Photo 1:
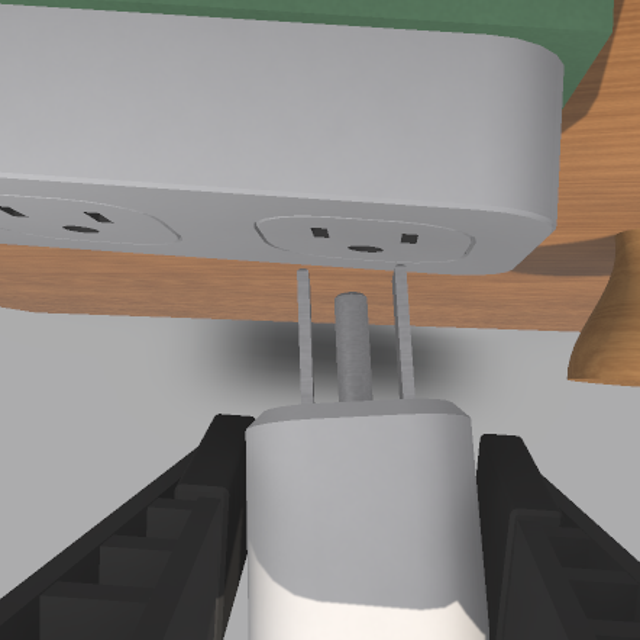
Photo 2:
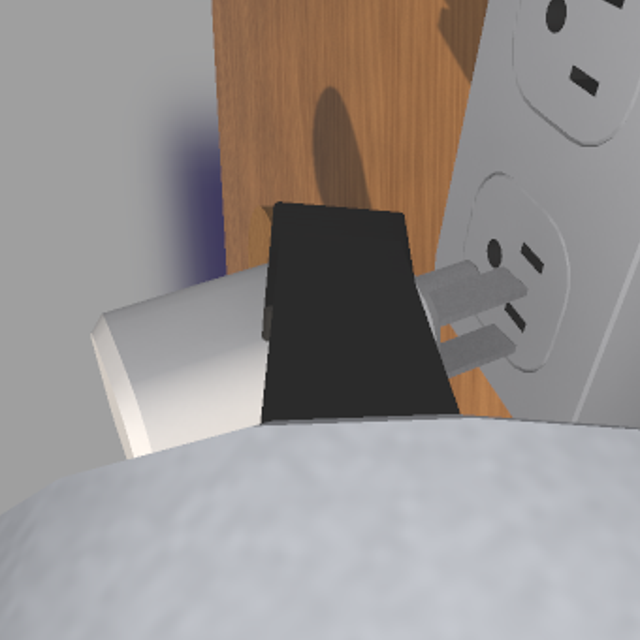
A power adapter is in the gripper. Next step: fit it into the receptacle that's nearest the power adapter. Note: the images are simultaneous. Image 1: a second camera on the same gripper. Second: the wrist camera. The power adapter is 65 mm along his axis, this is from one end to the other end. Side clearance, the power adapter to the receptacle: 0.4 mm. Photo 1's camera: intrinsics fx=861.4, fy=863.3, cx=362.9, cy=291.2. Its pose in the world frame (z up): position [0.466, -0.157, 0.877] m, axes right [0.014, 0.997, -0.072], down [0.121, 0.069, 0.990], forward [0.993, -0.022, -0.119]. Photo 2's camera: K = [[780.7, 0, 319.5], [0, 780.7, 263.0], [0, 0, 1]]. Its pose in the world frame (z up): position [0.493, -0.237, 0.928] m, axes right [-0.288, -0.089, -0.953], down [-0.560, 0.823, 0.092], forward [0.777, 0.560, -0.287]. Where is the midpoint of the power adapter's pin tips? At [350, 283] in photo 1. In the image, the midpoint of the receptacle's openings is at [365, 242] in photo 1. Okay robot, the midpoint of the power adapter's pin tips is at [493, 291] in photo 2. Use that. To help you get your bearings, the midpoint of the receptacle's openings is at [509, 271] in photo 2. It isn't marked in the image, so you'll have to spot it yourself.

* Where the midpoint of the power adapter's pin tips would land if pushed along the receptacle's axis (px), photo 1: [354, 232]
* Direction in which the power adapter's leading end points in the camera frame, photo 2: [0.90, -0.28, 0.33]
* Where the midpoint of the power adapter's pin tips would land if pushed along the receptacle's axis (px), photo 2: [530, 287]
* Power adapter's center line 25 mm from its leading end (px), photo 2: [363, 337]

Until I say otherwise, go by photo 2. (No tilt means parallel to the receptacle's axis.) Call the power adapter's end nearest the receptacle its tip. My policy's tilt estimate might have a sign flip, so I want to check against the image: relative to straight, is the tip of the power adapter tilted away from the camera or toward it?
The tip is tilted away from the camera.
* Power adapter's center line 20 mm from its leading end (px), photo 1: [358, 428]
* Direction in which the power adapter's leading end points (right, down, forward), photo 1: [-0.05, -0.96, 0.28]
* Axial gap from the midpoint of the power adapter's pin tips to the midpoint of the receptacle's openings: 7 mm

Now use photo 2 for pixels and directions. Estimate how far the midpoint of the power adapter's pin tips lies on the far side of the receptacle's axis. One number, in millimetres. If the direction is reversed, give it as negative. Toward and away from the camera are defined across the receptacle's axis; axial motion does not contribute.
-6

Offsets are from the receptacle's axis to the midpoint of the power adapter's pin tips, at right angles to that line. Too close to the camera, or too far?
Too close.
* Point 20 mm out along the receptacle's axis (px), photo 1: [355, 377]

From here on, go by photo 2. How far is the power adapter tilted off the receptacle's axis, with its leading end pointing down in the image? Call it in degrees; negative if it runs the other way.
-11

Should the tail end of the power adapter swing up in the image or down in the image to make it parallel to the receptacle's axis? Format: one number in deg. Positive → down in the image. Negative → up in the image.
-11
